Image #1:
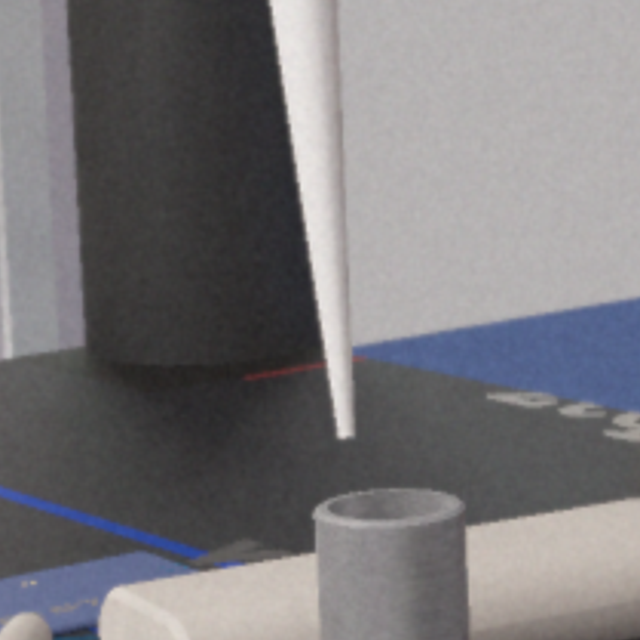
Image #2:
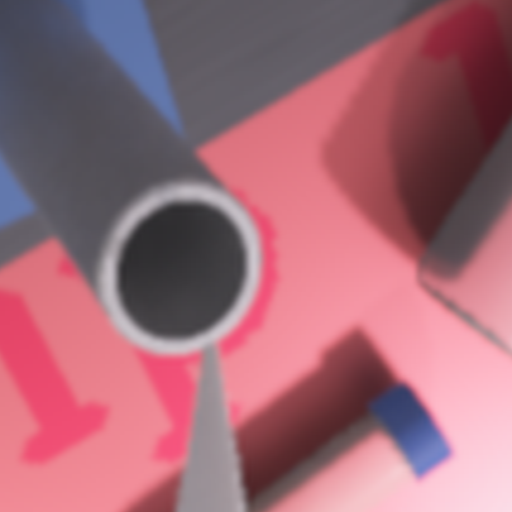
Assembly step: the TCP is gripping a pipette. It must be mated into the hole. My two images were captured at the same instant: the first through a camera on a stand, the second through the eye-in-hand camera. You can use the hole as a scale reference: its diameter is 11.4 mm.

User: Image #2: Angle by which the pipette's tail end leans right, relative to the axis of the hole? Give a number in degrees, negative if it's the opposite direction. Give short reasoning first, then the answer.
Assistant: Tip at [210, 350]
20 mm back along its center line: [210, 466]
If it were straight, that would be at [293, 461]
The difference has a component of 79.6 px left
At about 13.28 px/mm, that's 79.6 / 13.28 = 6.0 mm
Its tail end leans asin(6.0 / 20) = 17° that way, so its tip points right
Final answer: -17

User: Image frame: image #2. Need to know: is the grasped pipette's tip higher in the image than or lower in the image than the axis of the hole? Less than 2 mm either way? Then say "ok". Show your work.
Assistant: Tip at [210, 350], hole at [182, 271]
Gap along the axis ≈ 6.6 mm
Pushed straight in, it lands at [186, 317]
Its miss has a component of 46.2 px toward the bottom of the picture
Scale that way ≈ 12.4 px/mm
Offset = 46.2 / 12.4 = 3.7 mm
Final answer: Lower
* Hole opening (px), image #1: [389, 505]
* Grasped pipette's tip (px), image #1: [347, 437]
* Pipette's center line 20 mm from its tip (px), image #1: [325, 219]
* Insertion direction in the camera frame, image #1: [0.04, 0.99, 0.10]
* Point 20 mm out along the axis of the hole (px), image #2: [261, 374]
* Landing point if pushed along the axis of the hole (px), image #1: [350, 509]
